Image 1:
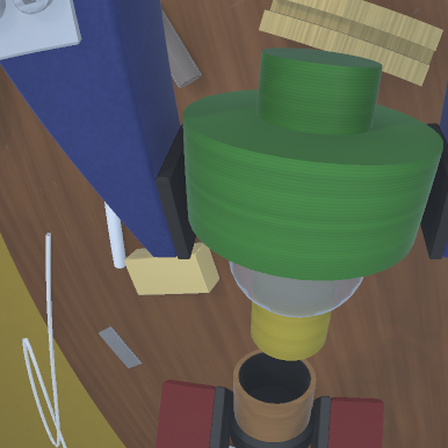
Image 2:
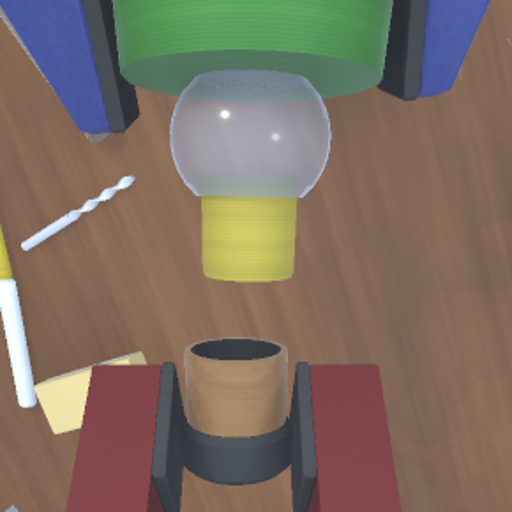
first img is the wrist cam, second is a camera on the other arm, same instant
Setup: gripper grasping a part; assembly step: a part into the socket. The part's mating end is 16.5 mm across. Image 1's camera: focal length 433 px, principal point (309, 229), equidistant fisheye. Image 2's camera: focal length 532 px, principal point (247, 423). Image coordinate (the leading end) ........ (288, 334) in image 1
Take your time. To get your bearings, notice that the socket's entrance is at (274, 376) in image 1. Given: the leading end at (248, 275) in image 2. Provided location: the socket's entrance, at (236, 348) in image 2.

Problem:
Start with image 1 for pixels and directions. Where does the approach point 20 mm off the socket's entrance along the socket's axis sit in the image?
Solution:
(279, 311)
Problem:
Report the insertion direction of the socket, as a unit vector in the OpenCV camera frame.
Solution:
[-0.10, 0.88, 0.46]
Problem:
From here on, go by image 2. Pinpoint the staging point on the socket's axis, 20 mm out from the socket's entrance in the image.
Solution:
(235, 237)
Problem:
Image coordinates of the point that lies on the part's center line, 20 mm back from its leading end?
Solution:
(250, 151)
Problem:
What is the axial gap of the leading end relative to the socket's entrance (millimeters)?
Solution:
14
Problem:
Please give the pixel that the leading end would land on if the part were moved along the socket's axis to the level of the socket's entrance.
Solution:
(248, 348)
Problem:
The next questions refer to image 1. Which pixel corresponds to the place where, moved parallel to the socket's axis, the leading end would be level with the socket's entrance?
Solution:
(284, 376)
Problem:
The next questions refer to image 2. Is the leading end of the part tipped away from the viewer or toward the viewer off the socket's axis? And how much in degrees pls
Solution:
1.7° away
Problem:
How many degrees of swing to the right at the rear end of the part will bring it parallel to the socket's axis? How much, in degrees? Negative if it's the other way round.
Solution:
-0.9
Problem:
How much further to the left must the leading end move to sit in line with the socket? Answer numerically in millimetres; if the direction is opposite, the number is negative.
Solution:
2
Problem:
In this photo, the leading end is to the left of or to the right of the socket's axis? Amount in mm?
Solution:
2 mm right
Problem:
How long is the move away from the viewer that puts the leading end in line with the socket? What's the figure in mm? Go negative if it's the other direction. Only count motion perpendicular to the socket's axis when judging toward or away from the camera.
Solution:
0
